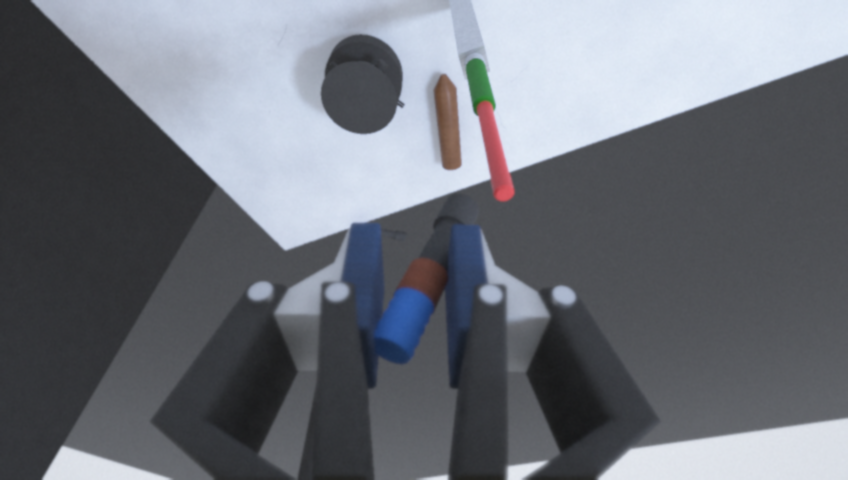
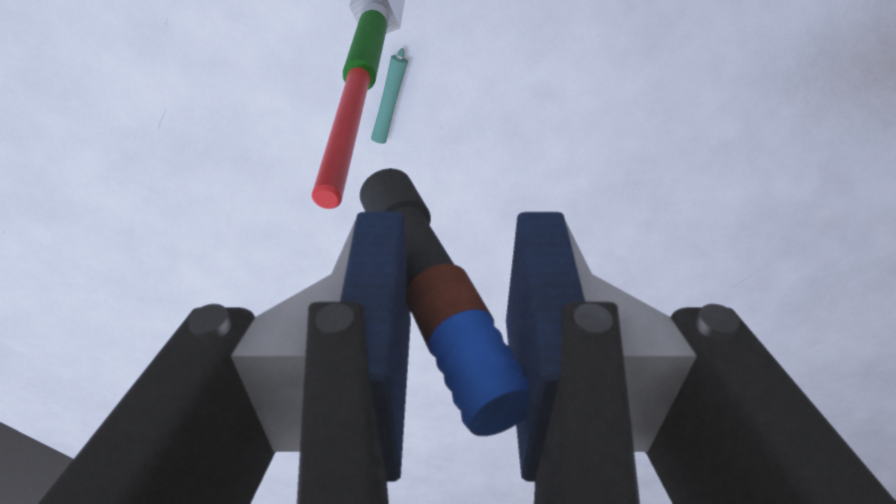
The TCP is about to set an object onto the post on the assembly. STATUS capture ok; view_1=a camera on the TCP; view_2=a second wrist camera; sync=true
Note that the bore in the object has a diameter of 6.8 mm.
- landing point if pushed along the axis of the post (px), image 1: (461, 203)
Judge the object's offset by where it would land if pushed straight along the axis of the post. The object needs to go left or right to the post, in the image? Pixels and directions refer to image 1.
Right
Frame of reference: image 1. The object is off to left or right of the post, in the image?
Left
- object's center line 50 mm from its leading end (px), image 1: (395, 339)
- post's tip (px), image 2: (326, 199)
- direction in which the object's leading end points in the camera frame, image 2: [-0.37, -0.63, 0.68]
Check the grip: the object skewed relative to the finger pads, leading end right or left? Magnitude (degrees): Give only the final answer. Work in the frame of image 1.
right, 21.6 degrees
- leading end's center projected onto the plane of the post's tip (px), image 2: (386, 185)
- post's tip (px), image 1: (504, 194)
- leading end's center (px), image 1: (462, 207)
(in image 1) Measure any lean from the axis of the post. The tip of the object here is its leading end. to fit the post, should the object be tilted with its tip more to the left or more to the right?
left
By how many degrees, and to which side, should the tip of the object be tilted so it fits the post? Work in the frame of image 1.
20.9° to the left
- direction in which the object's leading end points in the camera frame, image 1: [0.35, -0.66, 0.66]
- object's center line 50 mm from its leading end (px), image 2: (492, 394)
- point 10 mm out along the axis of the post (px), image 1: (509, 216)
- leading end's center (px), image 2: (385, 191)
